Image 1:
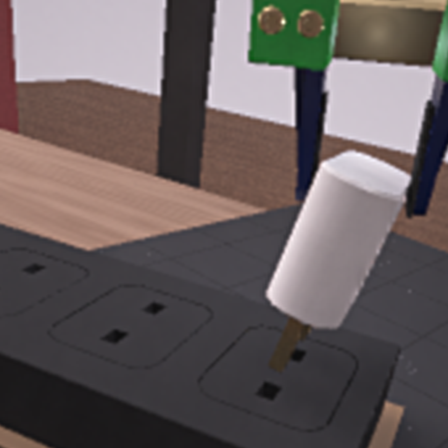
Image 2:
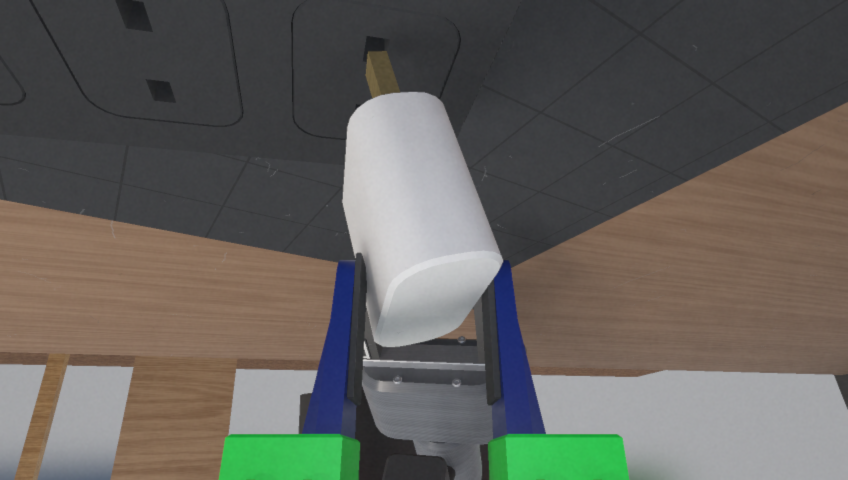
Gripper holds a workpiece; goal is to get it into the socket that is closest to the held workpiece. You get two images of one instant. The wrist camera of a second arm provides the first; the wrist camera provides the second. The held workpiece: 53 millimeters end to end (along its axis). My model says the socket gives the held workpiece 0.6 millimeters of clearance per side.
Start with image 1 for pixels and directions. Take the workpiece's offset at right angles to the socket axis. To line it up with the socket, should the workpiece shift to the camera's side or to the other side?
the camera's side
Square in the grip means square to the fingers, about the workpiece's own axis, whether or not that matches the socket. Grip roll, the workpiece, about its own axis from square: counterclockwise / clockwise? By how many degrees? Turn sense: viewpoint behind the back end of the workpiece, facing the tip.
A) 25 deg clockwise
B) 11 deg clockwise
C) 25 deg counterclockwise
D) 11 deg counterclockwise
B
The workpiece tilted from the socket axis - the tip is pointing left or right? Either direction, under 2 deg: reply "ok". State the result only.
Left
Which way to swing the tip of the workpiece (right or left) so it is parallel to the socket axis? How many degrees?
Right, 13 deg
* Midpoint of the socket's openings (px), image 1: (282, 371)
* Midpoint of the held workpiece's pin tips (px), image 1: (289, 349)
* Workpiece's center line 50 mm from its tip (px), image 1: (366, 184)
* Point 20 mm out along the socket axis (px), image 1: (294, 309)
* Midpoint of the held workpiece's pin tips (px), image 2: (370, 99)
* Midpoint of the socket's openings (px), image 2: (369, 85)
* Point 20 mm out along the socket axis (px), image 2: (369, 153)
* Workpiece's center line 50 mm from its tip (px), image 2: (427, 293)
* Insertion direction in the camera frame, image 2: [-0.05, -0.90, 0.42]
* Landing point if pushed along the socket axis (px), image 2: (370, 79)
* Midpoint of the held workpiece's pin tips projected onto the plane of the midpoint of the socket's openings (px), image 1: (285, 368)
